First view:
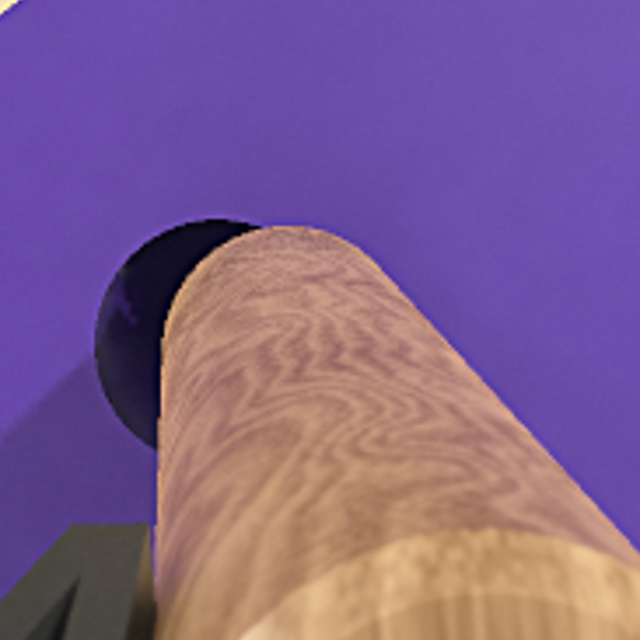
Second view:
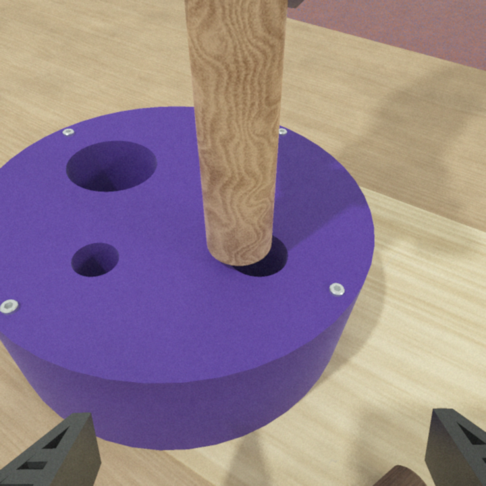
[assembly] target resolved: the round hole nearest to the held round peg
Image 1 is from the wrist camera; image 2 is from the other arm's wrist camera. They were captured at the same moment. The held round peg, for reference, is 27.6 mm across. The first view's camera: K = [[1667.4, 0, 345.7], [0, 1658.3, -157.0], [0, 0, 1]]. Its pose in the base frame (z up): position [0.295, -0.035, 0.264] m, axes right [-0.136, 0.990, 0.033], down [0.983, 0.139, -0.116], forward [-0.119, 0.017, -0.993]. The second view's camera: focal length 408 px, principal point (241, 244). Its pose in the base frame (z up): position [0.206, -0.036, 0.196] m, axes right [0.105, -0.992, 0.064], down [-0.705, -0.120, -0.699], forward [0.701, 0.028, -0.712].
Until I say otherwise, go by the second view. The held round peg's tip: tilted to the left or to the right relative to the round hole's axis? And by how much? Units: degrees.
right, 4 degrees

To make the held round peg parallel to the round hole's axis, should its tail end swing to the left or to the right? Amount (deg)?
right, 4 degrees

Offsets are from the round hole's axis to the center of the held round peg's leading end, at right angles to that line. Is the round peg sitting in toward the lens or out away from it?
in

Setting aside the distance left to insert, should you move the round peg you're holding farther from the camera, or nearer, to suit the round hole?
Farther

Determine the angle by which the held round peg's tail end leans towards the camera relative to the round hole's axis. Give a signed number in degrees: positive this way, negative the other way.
+1
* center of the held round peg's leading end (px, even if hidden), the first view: (285, 348)
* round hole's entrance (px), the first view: (215, 341)
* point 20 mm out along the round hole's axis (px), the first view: (206, 376)
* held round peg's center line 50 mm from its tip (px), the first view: (325, 458)
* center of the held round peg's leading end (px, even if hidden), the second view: (239, 244)
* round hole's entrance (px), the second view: (256, 252)
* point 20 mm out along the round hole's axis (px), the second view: (261, 219)
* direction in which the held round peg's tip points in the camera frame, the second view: [0.01, 0.70, 0.72]
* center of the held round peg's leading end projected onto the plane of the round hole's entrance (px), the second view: (238, 252)
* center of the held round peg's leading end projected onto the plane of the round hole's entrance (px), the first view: (285, 340)
